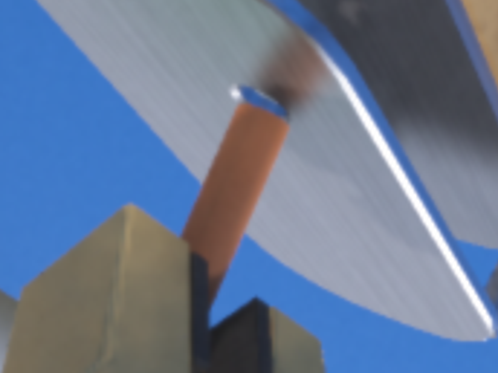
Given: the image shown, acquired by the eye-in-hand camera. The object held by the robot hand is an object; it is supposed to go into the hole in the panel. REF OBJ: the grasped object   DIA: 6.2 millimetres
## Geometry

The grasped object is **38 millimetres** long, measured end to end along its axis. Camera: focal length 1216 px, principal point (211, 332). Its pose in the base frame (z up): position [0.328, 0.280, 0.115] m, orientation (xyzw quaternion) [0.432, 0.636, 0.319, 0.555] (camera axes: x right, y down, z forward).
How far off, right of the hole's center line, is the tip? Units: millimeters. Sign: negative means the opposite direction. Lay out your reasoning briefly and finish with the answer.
Tip at (263, 117), hole at (260, 105)
Gap along the axis ≈ 1.5 mm
Pushed straight in, it lands at (269, 105)
Its miss has a component of 8.9 px right
Scale that way ≈ 9.21 px/mm
Offset = 8.9 / 9.21 = 1.0 mm
Answer: +1.0
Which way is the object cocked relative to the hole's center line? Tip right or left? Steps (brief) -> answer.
Tip at (263, 117)
10 mm back along its center line: (226, 201)
If it were straight, that would be at (218, 196)
The difference has a component of 9.8 px right
At about 9.36 px/mm, that's 9.8 / 9.36 = 1.0 mm
Its tail end leans asin(1.0 / 10) = 6° that way, so its tip points left
Answer: left
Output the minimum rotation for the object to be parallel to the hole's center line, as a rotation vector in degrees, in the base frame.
[6, -2, 0]
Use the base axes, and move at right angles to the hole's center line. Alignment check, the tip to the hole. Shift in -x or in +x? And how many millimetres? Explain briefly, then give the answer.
Move right ≈ -1.0 mm, along [0.14, 0.99, 0.06]
Move away from the camera ≈ 1.3 mm, along [0.99, -0.14, -0.04]
x: -1.0 × 0.14 + 1.3 × 0.99 = 1.1 mm
Answer: 1.1 mm +x
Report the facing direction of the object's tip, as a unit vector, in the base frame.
[-0.07, -0.04, -1.00]
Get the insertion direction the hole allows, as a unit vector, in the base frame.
[-0.03, 0.06, -1.00]
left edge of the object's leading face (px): (237, 106)
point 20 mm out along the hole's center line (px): (170, 261)
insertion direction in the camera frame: [0.48, -0.86, 0.14]
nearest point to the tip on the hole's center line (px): (253, 116)
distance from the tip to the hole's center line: 1.7 mm
